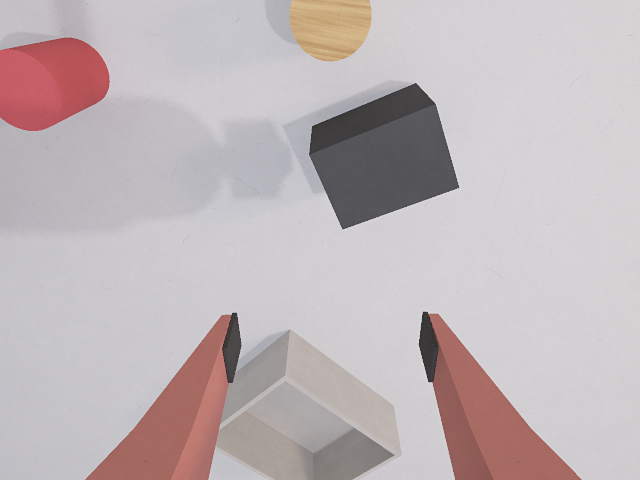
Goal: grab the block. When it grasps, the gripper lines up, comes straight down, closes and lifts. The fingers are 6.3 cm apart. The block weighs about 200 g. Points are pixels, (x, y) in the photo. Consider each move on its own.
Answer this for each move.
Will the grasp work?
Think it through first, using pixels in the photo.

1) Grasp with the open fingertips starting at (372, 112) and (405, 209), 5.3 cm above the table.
Way in: clear.
The fingers overlap it by 0.6 cm from their tips.
Width at the pads: 5.1 cm
Once gripped, the pads press on it head-on.
Weight: about 200 g
Center of mass: (380, 154), 0.4 cm horizontally from the middle of where it's gripped
The pads can hold that.
Answer: Yes.

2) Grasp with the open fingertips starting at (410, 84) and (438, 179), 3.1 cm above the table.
Way in: clear.
The fingers overlap it by 2.8 cm from their tips.
Width at the pads: 5.1 cm
Once gripped, the pads press on it head-on.
Weight: about 200 g
Center of mass: (380, 154), 3.3 cm horizontally from the middle of where it's gripped
The pads can hold that.
Answer: Yes.

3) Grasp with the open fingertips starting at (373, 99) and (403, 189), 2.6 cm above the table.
Way in: clear.
The fingers overlap it by 3.3 cm from their tips.
Width at the pads: 5.1 cm
Once gripped, the pads press on it head-on.
Weight: about 200 g
Center of mass: (380, 154), 0.7 cm horizontally from the middle of where it's gripped
The pads can hold that.
Answer: Yes.

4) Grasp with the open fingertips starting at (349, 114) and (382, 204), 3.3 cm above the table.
Way in: clear.
The fingers overlap it by 2.6 cm from their tips.
Width at the pads: 5.1 cm
Once gripped, the pads press on it head-on.
Weight: about 200 g
Center of mass: (380, 154), 0.9 cm horizontally from the middle of where it's gripped
The pads can hold that.
Answer: Yes.

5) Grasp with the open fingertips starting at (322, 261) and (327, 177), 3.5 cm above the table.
Way in: a finger hits the block at (339, 193).
Answer: No.

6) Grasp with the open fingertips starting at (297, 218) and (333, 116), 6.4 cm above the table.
Way in: clear.
Between the pads: nothing. They close 0.5 cm short of it.
Answer: No.
